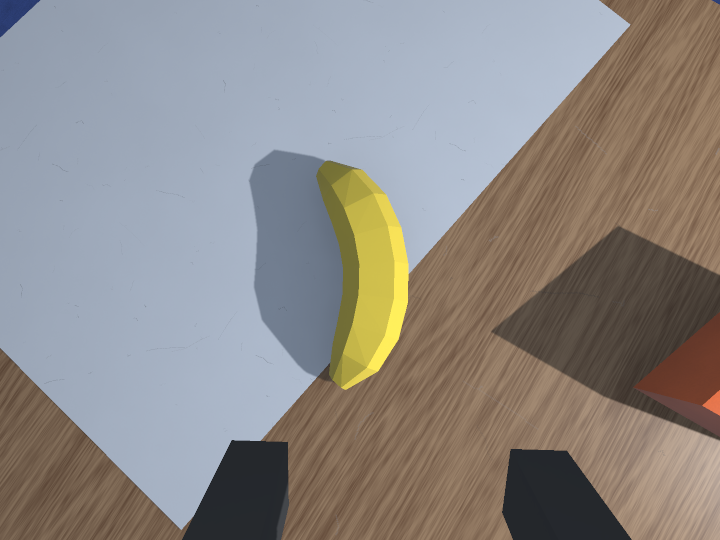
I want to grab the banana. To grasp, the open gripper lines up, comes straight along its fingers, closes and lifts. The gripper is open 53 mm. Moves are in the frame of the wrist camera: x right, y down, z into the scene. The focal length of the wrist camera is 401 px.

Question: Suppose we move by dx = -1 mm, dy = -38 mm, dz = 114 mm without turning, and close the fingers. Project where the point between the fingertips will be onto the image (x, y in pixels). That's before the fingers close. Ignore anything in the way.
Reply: (374, 293)

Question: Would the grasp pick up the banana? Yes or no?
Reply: Yes

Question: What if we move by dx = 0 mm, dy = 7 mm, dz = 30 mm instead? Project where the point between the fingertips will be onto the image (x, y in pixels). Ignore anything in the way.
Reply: (388, 448)

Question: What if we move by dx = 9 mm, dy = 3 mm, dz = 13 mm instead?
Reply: (425, 462)
